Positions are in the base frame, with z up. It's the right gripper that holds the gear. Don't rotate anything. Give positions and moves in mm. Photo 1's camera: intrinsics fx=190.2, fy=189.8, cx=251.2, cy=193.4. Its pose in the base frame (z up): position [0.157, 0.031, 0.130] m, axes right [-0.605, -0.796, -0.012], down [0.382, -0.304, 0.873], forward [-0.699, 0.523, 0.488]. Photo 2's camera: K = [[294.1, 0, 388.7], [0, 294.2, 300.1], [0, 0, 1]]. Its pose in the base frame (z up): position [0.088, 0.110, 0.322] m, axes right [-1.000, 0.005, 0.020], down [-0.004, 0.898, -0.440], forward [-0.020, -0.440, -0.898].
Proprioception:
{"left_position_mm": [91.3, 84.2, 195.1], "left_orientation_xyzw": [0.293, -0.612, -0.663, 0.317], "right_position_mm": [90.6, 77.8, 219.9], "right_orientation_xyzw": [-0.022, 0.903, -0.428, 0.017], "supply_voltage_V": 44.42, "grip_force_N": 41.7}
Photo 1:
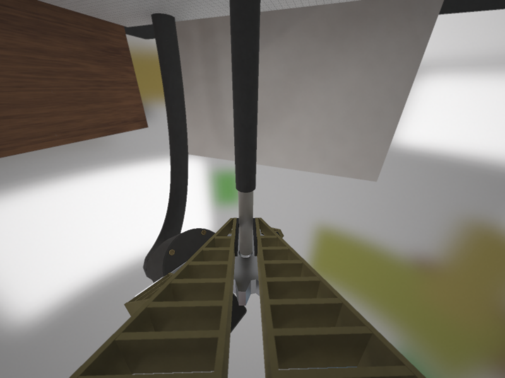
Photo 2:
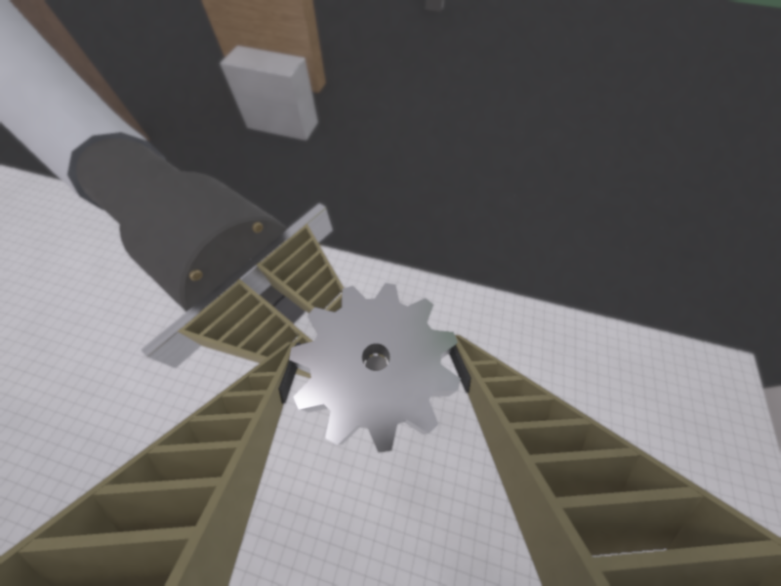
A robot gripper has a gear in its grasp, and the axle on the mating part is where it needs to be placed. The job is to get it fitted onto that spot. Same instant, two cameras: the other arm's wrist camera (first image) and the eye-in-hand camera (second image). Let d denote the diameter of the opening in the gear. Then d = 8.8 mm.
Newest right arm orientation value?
[-0.022, 0.903, -0.428, 0.017]
